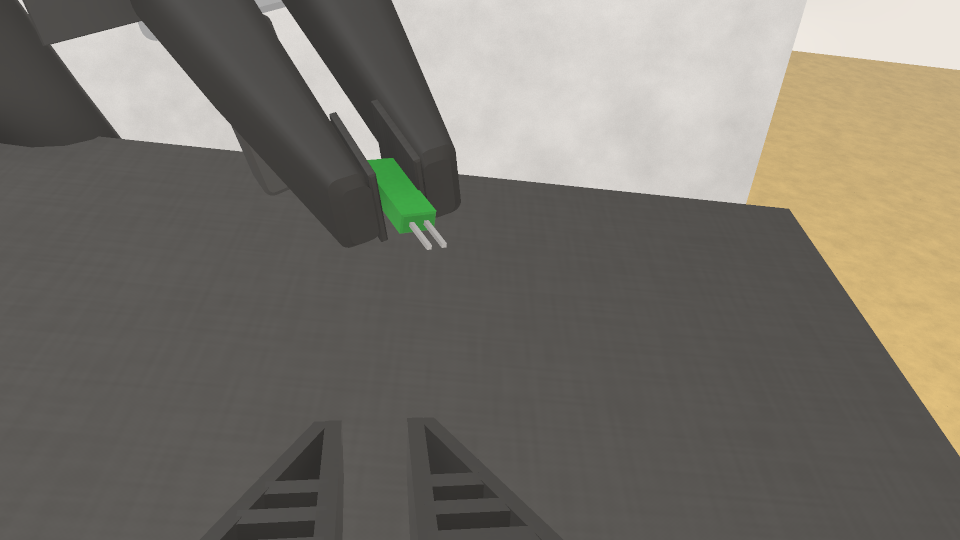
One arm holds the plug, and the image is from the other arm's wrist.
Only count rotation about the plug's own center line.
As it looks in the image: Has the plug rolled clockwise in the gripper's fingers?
Yes
